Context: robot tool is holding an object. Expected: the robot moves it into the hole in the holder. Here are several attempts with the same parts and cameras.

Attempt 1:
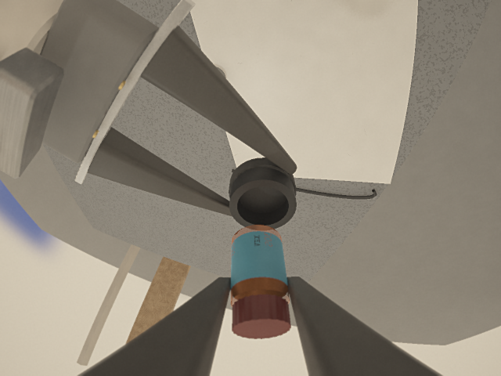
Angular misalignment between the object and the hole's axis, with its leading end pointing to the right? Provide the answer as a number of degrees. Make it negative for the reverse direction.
-3
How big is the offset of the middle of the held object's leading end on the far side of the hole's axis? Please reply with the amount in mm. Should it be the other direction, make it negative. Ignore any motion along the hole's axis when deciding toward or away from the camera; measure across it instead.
1.0
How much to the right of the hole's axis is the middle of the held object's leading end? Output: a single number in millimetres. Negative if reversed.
-4.1
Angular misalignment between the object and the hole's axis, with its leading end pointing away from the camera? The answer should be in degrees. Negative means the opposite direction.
-2
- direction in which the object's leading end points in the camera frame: [-0.03, -0.63, 0.77]

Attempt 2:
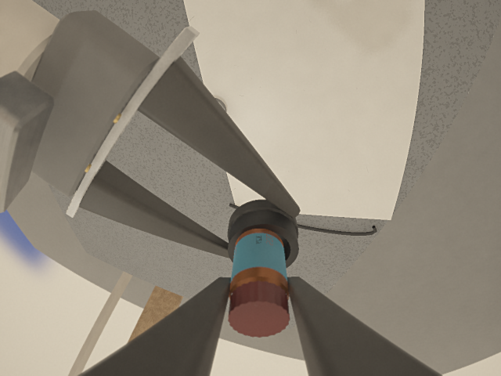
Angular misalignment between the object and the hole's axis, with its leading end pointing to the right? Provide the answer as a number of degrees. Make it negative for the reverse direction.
0
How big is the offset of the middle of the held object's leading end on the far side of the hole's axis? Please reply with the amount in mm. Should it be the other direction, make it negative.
-5.9
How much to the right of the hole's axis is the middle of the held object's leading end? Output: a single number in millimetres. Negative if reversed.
-2.4
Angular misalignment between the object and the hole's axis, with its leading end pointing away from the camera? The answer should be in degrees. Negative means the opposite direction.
6
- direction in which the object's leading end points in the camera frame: [0.03, -0.42, 0.91]

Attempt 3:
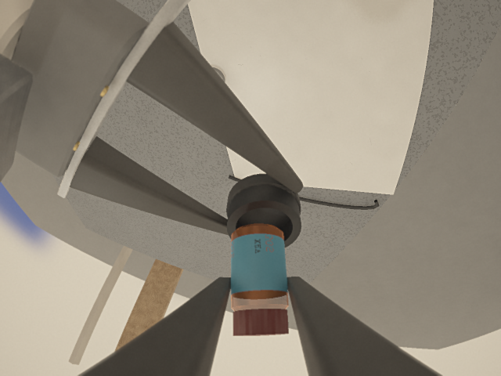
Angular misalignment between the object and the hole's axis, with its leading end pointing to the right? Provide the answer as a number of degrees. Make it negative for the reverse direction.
-2
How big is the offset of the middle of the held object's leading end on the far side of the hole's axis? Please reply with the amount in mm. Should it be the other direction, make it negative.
-5.3
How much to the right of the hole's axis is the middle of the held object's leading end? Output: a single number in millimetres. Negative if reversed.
-4.0
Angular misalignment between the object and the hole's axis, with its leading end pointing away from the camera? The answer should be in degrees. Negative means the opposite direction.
-20
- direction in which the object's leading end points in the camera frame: [-0.02, -0.84, 0.54]

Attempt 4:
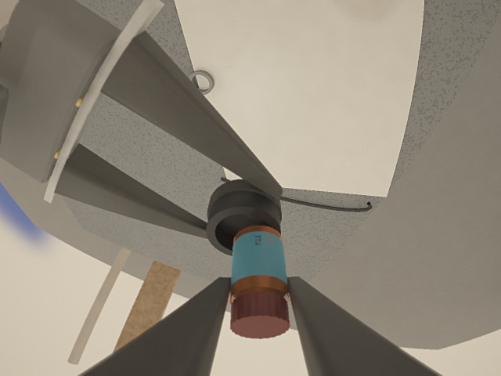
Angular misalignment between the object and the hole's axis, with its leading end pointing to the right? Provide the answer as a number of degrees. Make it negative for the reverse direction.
-1
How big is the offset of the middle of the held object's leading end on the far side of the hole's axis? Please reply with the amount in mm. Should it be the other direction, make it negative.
1.9
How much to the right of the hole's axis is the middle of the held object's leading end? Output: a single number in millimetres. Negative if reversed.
8.6
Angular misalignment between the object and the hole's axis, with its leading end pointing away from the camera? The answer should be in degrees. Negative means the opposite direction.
1
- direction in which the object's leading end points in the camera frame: [0.00, -0.59, 0.81]

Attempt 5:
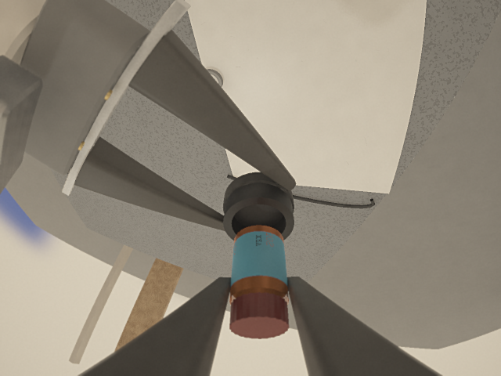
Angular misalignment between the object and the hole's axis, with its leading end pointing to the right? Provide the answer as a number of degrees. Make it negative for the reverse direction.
0
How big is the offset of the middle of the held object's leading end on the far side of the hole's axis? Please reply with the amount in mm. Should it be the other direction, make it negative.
0.0
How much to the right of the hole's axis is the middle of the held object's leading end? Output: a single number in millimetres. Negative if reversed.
0.0
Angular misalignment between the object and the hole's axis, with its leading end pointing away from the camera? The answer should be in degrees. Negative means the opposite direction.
0
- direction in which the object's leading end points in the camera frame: [0.02, -0.61, 0.80]

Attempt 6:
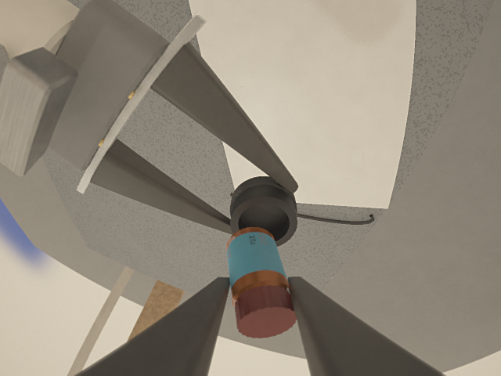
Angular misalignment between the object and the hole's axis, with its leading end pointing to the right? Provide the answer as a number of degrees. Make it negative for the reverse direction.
-9
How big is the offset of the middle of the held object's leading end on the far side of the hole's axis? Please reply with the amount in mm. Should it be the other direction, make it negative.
-1.5
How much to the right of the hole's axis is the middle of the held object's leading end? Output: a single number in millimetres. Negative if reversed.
-8.4
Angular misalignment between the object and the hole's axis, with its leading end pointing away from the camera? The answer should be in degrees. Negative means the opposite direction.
1
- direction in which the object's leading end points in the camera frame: [-0.14, -0.49, 0.86]

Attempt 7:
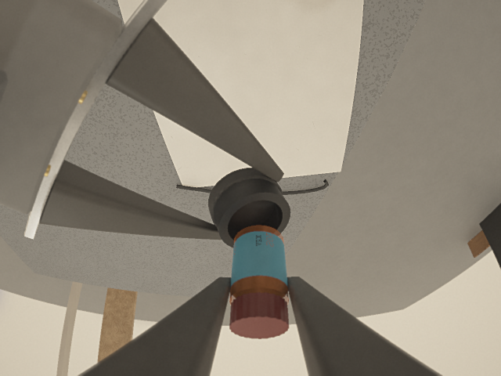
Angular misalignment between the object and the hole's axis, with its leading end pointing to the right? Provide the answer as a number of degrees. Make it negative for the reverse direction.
18
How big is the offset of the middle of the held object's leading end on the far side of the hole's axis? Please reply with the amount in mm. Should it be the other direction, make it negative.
7.4
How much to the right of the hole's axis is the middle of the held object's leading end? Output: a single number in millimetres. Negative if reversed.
-2.6
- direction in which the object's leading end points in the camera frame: [0.02, -0.61, 0.80]

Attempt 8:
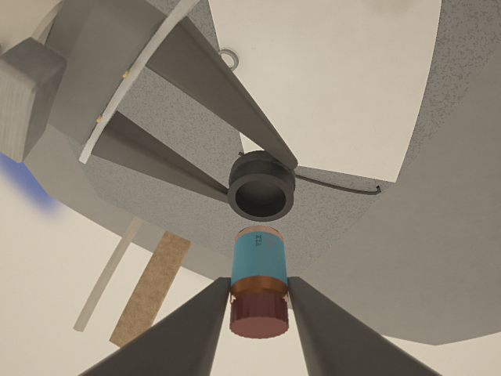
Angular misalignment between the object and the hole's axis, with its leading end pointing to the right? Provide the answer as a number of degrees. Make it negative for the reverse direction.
-4
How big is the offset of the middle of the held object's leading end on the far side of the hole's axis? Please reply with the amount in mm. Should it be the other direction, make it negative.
2.1
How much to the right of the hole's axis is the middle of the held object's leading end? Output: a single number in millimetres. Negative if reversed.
1.5
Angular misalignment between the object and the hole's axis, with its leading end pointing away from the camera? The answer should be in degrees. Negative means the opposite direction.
5
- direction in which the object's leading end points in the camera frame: [0.02, -0.61, 0.80]
